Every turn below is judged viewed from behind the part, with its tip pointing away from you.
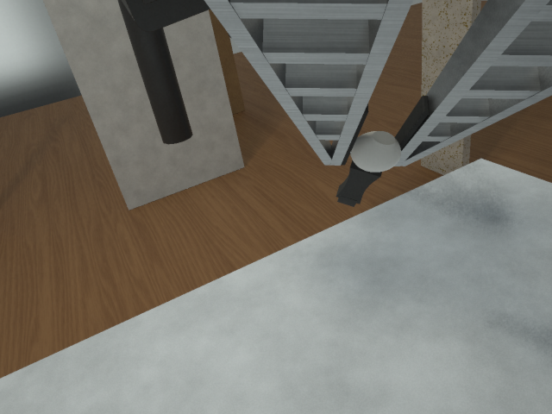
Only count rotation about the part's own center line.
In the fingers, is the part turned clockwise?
yes
